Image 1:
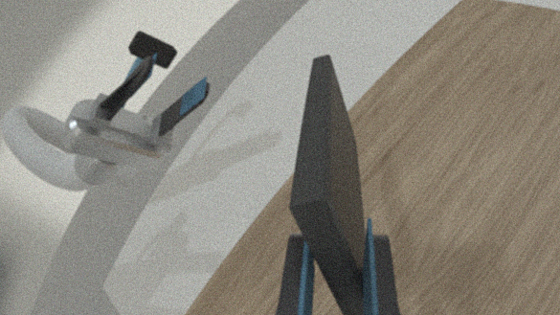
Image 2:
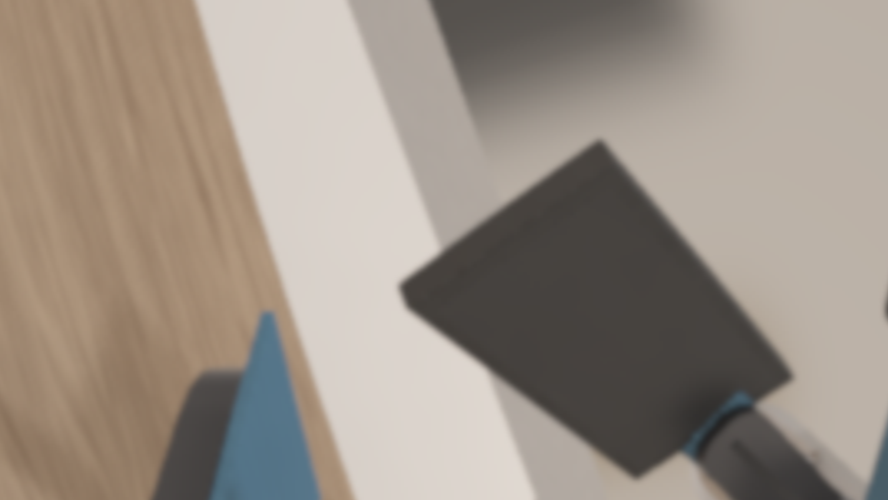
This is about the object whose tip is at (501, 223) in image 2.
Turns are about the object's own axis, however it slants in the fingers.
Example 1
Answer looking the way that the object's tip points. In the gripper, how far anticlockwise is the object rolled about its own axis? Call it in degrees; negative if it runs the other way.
+15.8

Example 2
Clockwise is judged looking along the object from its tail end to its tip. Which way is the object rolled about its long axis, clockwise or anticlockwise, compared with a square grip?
Anticlockwise

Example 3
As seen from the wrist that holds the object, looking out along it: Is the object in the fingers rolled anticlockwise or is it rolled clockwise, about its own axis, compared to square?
Anticlockwise

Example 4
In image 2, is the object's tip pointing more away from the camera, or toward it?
Toward

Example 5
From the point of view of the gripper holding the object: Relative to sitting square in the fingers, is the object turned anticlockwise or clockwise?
Anticlockwise
